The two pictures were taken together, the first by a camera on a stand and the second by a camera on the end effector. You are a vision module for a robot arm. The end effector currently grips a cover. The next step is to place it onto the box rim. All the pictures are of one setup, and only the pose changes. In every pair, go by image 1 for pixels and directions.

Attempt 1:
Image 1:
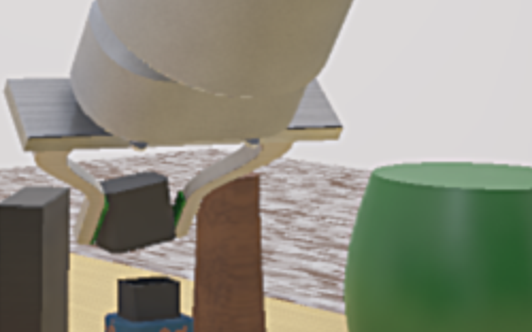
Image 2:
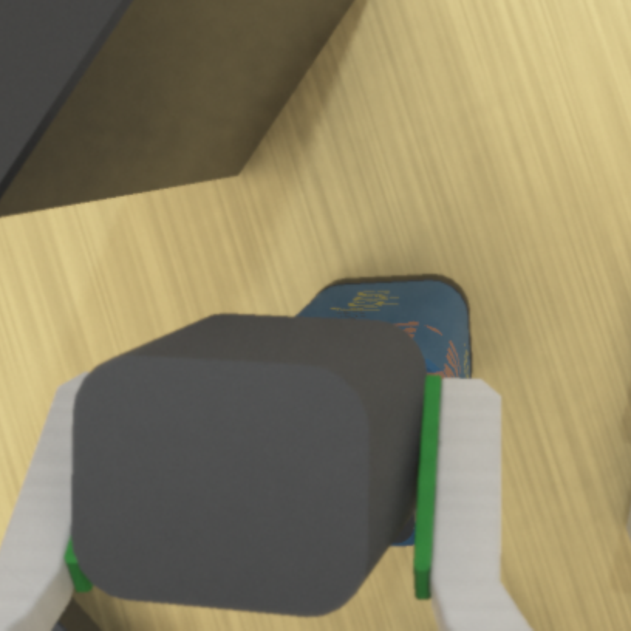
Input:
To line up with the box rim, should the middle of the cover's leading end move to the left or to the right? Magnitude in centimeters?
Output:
0.38 cm right
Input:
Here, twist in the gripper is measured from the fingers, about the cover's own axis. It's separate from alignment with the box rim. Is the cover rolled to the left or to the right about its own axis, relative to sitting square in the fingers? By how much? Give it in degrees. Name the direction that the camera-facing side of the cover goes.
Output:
0.1° right
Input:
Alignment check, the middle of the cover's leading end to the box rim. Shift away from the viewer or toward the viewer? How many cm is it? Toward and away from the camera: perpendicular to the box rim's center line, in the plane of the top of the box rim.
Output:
0.69 cm toward
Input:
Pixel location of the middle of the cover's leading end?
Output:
x=136, y=242

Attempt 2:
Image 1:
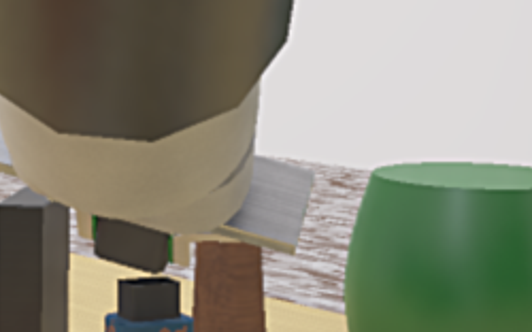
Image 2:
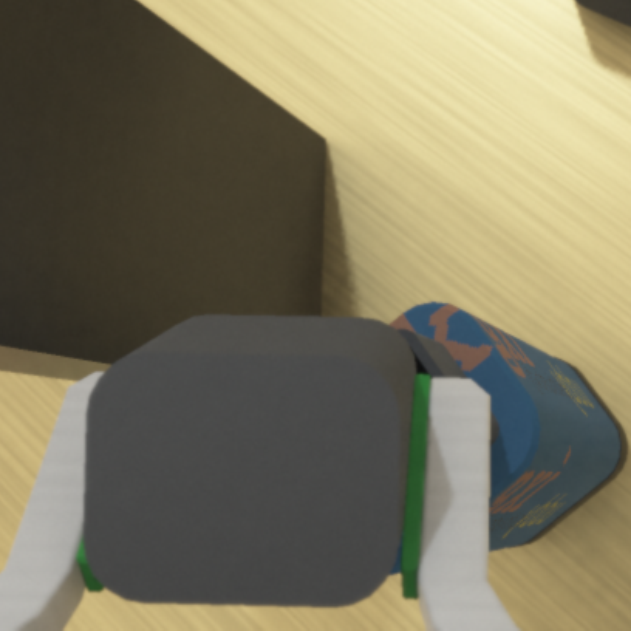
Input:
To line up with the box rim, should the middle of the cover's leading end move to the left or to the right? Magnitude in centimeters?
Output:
0.50 cm right
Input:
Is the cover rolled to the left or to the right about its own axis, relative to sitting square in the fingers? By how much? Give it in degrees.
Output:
0.0°
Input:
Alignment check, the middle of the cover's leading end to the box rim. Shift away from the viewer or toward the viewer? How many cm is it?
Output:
0.17 cm toward
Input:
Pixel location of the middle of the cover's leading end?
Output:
x=132, y=254
